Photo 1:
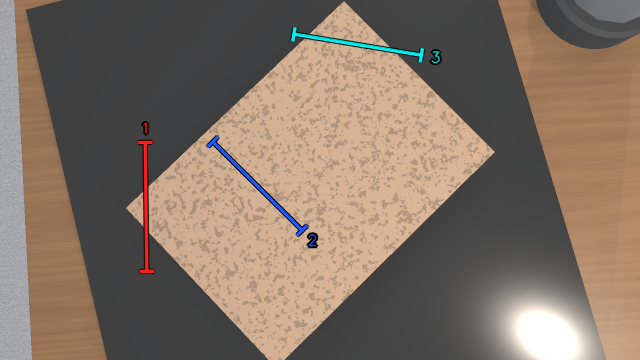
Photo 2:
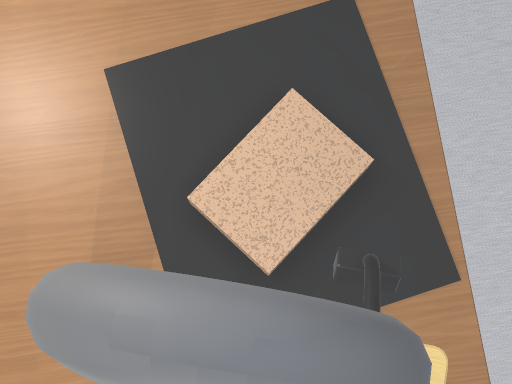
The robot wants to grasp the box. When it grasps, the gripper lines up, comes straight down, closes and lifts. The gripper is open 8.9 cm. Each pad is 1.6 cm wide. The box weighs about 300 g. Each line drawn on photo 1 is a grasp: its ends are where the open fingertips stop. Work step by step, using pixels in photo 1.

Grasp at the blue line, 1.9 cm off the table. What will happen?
Open fingertips: (212, 141) and (302, 230)
Way in: a finger hits the box at (309, 225).
Answer: A finger hits the box on the way in.
